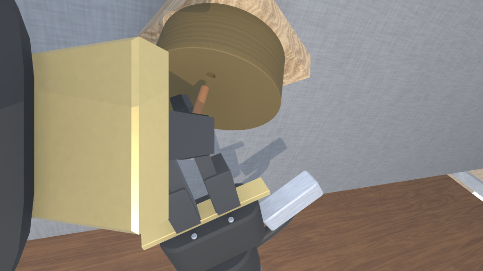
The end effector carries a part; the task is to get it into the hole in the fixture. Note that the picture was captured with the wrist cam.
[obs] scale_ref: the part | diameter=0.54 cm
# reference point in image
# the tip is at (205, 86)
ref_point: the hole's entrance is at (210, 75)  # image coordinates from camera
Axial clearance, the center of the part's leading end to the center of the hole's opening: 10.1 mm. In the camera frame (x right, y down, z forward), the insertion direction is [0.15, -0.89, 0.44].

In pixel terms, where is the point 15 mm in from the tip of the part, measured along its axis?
(199, 105)
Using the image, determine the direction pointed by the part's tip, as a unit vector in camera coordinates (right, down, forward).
[0.20, -0.88, 0.44]
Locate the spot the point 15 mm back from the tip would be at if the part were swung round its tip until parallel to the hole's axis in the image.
(200, 105)
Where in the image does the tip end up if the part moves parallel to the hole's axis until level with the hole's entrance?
(208, 74)
